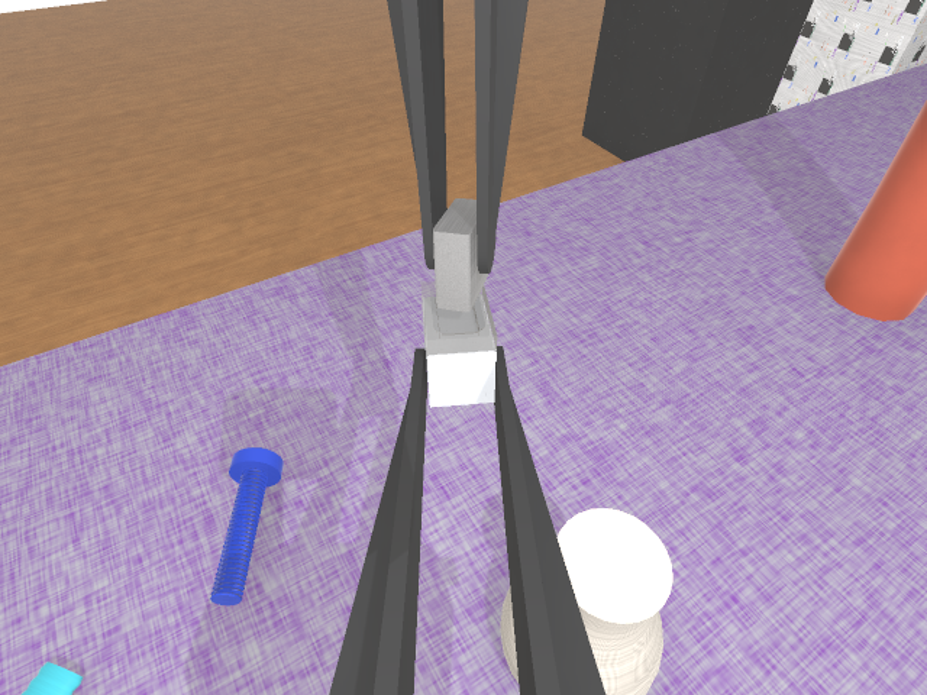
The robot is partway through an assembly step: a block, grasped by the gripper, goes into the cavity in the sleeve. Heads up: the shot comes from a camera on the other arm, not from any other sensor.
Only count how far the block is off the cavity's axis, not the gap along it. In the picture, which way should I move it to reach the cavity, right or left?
left
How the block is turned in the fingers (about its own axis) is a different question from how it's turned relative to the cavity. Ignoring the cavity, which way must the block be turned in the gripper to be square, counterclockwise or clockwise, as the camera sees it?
It must be turned counterclockwise in the gripper.
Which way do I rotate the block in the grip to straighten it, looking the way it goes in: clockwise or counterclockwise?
counterclockwise
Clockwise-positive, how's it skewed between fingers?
+5.2°
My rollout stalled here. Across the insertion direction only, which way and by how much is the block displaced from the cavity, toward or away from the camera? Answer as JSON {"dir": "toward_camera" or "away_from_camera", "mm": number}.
{"dir": "away_from_camera", "mm": 2}
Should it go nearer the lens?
Yes
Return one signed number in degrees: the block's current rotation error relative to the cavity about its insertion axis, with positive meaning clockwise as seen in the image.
21.5
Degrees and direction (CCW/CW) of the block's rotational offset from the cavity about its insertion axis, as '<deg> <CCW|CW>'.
21.5 CW
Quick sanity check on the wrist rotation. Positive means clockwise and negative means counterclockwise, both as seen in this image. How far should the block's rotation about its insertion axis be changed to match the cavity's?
-21.5°
